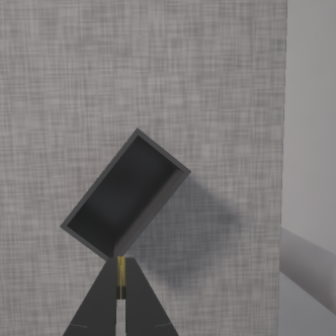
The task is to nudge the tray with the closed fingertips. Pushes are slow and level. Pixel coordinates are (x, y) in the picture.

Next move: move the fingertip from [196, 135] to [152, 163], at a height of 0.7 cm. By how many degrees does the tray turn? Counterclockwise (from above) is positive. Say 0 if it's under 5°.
0
